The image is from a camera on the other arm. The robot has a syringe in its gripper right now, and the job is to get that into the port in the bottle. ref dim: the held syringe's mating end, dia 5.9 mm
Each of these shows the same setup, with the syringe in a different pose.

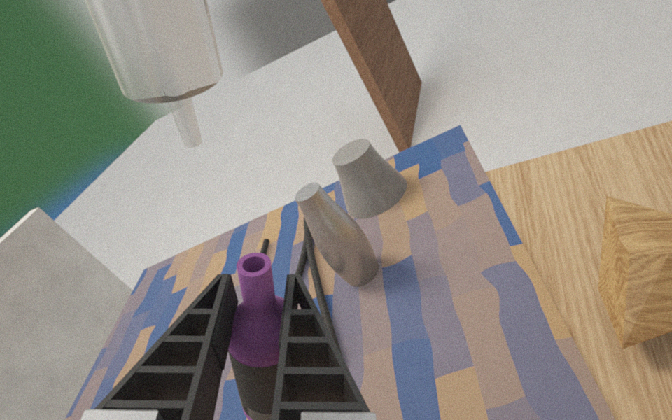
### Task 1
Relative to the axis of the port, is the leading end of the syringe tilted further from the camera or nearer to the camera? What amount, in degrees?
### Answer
Further, 4 degrees
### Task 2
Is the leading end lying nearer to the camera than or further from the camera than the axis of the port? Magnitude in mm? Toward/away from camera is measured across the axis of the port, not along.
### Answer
Further, 15.7 mm
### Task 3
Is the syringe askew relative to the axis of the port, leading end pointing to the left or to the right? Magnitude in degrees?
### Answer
Right, 4 degrees
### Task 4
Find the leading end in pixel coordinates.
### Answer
(193, 142)

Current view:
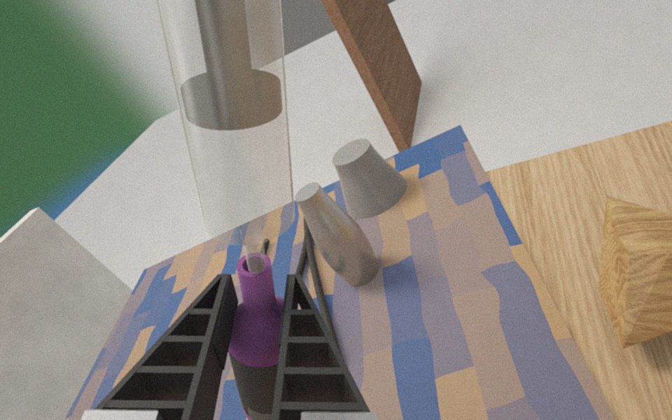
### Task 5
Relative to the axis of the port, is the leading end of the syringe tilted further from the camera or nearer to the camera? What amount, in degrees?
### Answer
Nearer, 2 degrees
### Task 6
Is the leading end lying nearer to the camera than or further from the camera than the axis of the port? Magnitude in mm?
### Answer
Nearer, 2.0 mm
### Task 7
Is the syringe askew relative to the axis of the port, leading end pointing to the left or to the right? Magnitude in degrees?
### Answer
Left, 1 degree
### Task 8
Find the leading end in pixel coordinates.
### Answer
(256, 268)
